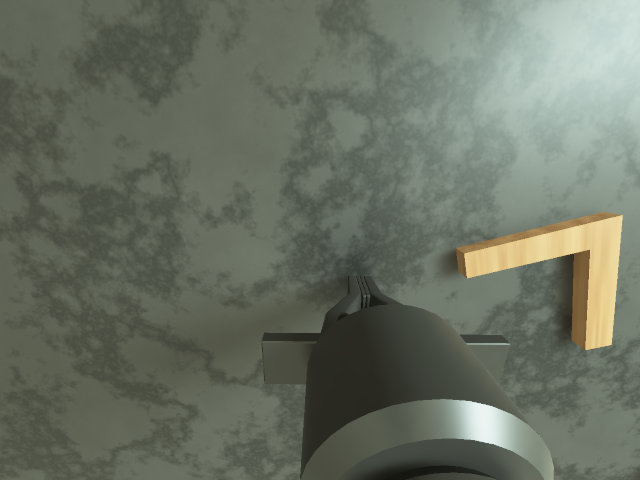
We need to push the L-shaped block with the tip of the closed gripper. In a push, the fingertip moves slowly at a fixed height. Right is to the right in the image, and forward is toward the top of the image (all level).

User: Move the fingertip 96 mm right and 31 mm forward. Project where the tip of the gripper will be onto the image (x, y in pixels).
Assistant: [516, 240]

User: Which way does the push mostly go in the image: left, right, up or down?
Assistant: right

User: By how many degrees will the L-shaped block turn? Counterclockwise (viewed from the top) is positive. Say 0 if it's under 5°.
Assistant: -16
